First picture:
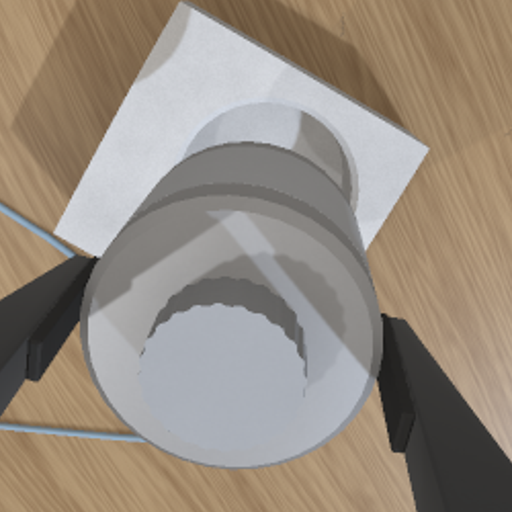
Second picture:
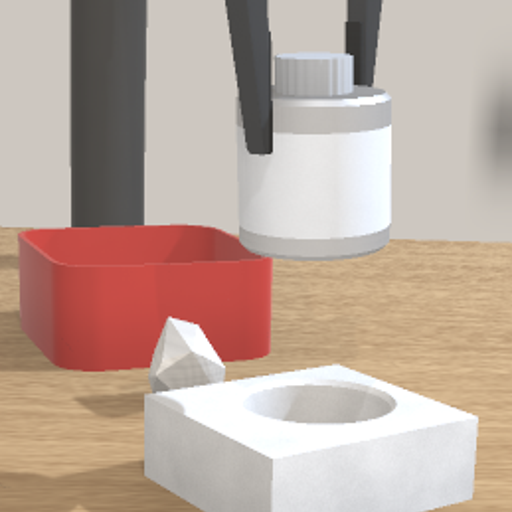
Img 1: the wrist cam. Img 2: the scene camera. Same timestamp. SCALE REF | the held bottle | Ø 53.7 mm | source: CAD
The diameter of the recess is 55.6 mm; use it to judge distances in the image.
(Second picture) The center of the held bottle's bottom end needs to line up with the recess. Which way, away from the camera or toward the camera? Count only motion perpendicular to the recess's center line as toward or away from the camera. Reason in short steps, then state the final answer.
The second picture: leading end at (314, 244), recess at (317, 400)
The first picture: leading end at (248, 250), recess at (264, 191)
Let g be the gap along the axis, d the offset away from the second picture's camera, and s the offset to the right in the second picture
s ≈ -2.9 mm
In the second picture it looks 55.6 mm out along the axis: 0.96 g + 0.28 d = 55.6
In the first picture it looks -5.5 mm across the axis (right is positive): 0.96 d + 0.29 s = -5.5
Solving: g = 59.3 mm, d = -4.9 mm
Answer: Away
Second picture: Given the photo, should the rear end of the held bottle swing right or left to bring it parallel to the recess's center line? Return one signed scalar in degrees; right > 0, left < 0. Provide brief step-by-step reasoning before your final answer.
Leading end at (314, 244)
50 mm back along its center line: (313, 102)
If it were straight, that would be at (319, 102)
The difference has a component of 5.7 px left
At about 2.89 px/mm, that's 5.7 / 2.89 = 2.0 mm
Its rear end leans asin(2.0 / 50) = 2° that way, so its leading end points right
Answer: 2
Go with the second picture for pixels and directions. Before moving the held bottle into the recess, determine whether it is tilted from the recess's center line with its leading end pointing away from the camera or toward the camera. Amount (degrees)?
4 deg away
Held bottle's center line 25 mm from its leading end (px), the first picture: (240, 288)
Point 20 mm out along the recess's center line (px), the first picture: (266, 208)
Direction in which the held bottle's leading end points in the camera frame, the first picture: [-0.01, -0.17, 0.99]
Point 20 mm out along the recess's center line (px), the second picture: (319, 348)
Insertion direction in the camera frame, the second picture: [-0.04, 0.97, 0.26]
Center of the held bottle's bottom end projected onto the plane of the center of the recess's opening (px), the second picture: (309, 403)
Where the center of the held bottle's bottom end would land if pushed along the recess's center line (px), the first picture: (246, 188)
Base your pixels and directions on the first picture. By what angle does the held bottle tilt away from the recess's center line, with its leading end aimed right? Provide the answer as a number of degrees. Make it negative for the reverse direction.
4
